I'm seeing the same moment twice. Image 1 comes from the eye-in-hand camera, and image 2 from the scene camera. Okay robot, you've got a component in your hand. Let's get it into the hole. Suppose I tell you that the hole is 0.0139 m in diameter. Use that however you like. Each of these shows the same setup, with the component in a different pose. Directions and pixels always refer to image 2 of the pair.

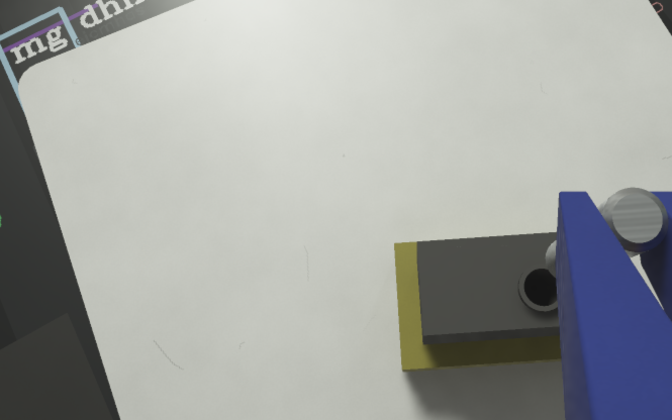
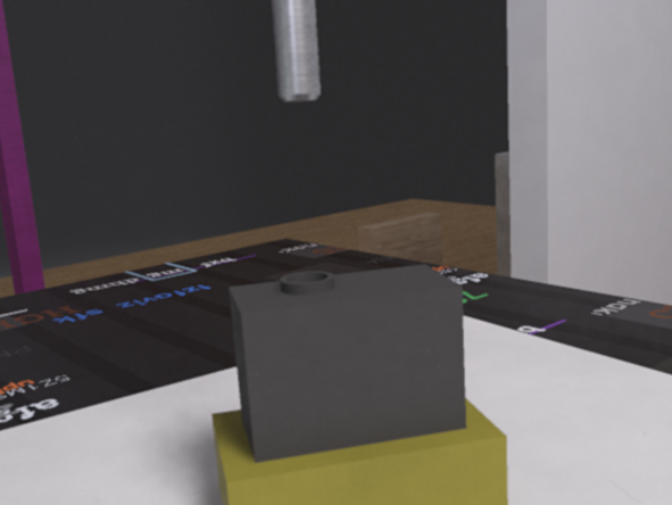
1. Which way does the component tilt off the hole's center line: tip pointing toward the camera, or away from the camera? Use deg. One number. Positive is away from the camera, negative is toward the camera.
-4
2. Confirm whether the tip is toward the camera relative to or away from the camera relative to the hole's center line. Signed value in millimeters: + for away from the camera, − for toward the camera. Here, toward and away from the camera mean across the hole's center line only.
0.2
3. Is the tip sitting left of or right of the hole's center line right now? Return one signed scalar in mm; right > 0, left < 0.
1.9
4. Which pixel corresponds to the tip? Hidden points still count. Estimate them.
(299, 100)
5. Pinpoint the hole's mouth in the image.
(306, 277)

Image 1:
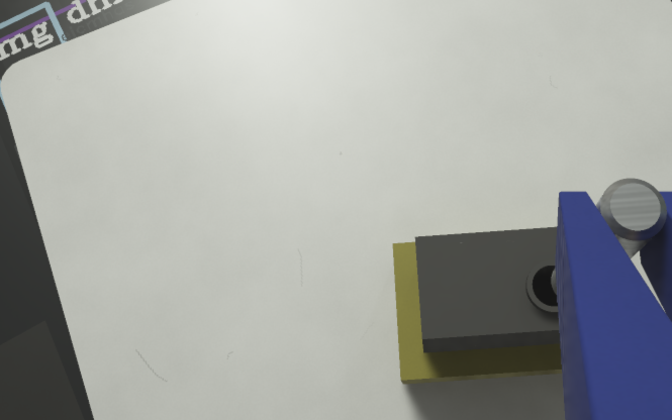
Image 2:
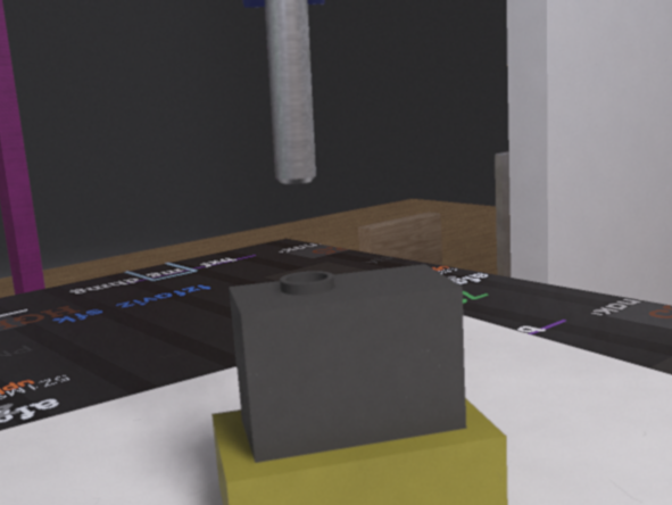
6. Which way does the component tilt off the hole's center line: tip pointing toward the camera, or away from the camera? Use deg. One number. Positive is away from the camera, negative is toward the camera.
0
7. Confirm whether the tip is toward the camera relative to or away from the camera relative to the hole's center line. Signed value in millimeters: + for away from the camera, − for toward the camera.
4.6
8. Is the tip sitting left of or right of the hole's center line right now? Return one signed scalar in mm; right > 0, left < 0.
-1.3
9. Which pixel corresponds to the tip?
(295, 181)
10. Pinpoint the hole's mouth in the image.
(306, 277)
